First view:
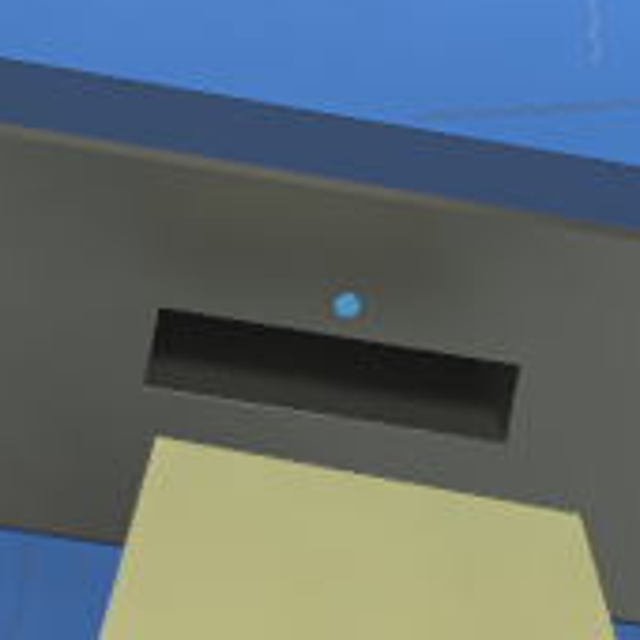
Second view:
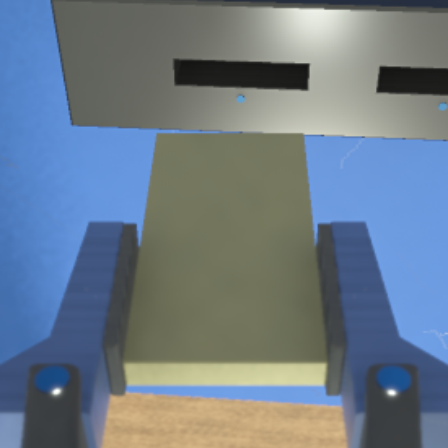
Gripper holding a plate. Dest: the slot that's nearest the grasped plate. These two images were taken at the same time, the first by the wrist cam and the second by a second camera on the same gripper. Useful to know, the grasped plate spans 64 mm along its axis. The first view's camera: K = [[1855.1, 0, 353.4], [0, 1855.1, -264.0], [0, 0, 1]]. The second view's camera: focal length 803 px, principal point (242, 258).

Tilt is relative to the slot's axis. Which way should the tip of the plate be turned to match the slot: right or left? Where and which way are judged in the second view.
Right
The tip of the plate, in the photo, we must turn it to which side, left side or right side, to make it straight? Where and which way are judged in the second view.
right
